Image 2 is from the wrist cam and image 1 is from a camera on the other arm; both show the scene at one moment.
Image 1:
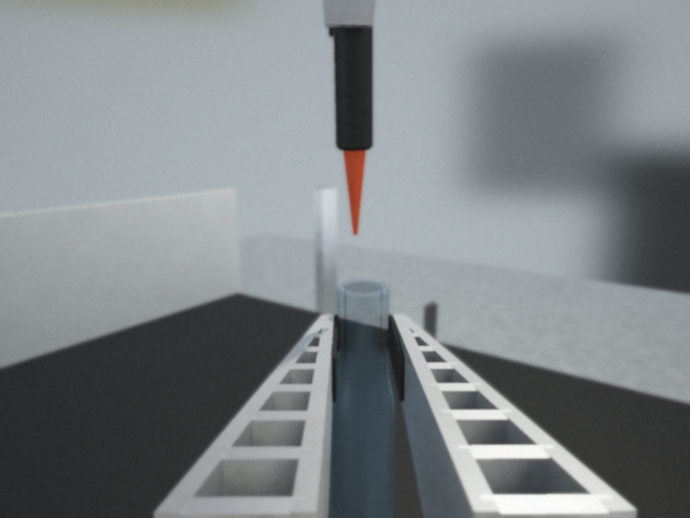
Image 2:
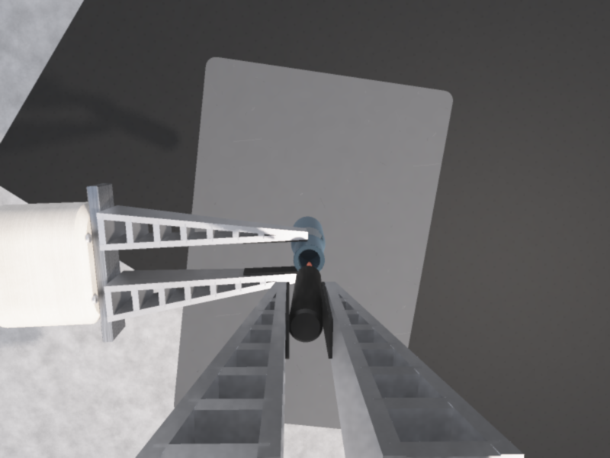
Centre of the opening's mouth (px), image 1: (363, 287)
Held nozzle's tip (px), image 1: (355, 234)
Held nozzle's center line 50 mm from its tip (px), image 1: (353, 73)
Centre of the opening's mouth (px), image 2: (309, 260)
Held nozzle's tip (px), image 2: (309, 263)
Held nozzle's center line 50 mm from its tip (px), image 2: (307, 291)
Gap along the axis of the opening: 18.3 mm
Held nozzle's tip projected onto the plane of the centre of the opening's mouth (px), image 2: (308, 255)
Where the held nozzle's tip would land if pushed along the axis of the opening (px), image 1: (355, 287)
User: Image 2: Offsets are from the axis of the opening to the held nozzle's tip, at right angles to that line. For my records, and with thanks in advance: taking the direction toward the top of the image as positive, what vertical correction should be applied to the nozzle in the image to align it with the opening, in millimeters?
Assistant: -2.7 mm
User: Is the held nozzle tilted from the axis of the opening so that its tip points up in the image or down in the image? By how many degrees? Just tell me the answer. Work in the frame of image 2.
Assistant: Down, 1°
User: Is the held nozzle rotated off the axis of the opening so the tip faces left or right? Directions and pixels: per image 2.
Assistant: Right
